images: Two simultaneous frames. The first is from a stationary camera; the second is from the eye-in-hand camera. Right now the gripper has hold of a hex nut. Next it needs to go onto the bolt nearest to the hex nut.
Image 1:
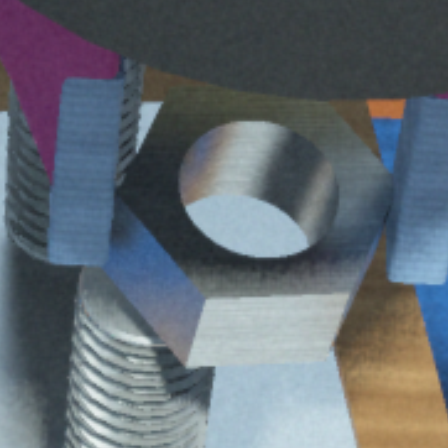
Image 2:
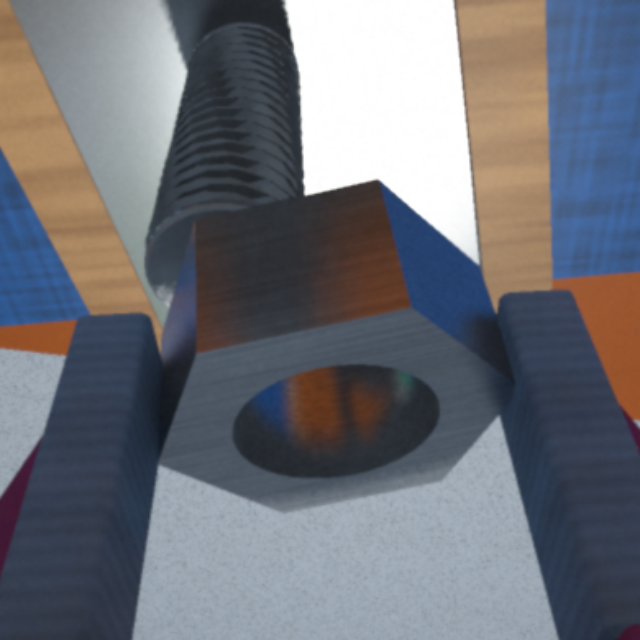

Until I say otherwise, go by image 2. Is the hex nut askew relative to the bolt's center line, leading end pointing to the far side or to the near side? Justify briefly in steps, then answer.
If it were straight, the hex nut would be seen about 41° from end-on
It's seen about 49° from end-on
Its rear end leans 49 - 41 = 8° to the far side, so its leading end points to the near side
So: near side
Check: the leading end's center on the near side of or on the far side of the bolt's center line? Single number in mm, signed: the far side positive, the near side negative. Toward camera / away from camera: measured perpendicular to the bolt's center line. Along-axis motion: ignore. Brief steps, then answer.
Image 2: leading end at (317, 298), bolt at (225, 272)
Image 1: leading end at (237, 260), bolt at (151, 285)
Let g be the gap along the axis, d the offset away from image 2's camera, and s the offset to the right in image 2
s ≈ 8.7 mm
In image 2 it looks 1.4 mm out along the axis: 0.63 g + 0.77 d - 0.07 s = 1.4
In image 1 it looks 3.5 mm out along the axis: 0.66 g - 0.75 d - 0.03 s = 3.5
Solving: g = 4.5 mm, d = -1.1 mm
So: -1.1
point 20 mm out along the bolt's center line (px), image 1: (164, 155)
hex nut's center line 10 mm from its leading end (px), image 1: (253, 208)
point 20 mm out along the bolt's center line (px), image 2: (208, 438)
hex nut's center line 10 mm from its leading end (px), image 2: (331, 389)
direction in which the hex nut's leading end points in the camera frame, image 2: [-0.12, -0.73, 0.67]
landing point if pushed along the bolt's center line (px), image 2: (316, 267)
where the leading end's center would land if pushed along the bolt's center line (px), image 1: (233, 289)
